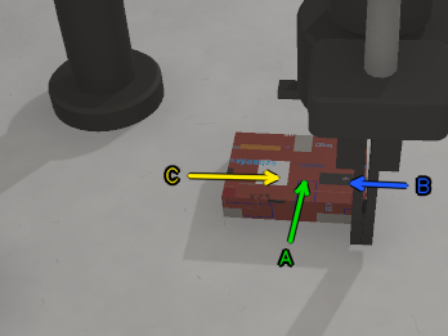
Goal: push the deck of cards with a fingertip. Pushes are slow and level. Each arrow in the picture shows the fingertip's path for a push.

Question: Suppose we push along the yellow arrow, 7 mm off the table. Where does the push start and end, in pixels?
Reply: From (189, 175) to (276, 177)

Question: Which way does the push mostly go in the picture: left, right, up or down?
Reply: right

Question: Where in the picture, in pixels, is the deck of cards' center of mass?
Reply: (297, 176)

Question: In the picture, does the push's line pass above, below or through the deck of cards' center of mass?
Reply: Through it

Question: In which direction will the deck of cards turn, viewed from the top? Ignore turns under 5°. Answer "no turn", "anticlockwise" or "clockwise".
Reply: no turn
